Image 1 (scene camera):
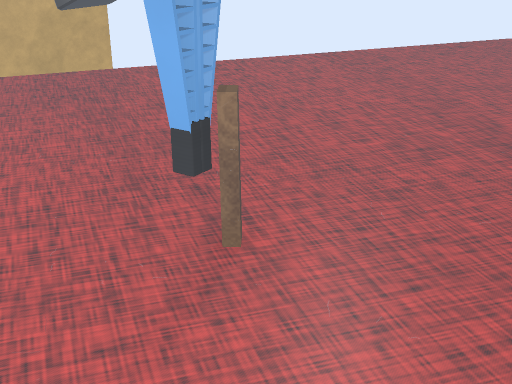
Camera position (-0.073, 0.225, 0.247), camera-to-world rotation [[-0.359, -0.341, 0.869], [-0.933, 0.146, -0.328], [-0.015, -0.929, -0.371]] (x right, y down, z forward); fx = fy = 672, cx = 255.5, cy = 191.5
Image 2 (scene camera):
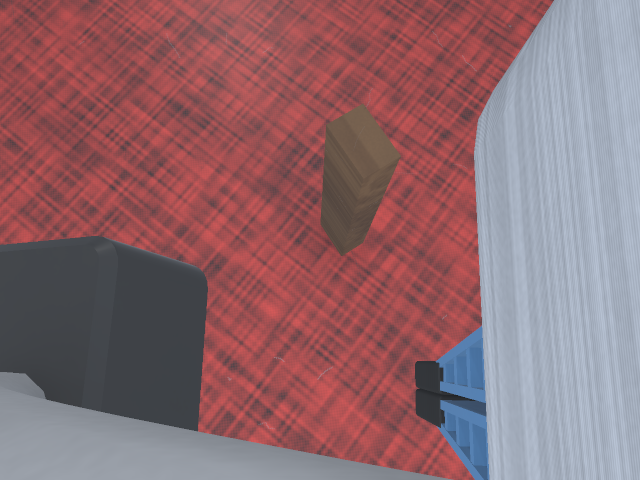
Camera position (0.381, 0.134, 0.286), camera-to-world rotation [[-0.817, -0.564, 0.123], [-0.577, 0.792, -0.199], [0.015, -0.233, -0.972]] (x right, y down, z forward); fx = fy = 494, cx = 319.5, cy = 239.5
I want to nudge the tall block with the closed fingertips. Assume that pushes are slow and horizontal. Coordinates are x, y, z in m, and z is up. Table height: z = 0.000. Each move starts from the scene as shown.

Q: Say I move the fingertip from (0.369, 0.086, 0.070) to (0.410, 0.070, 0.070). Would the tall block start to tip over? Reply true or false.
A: true

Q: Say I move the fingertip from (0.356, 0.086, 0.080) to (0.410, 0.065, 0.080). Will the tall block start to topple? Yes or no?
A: Yes

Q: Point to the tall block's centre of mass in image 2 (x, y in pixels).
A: (349, 199)
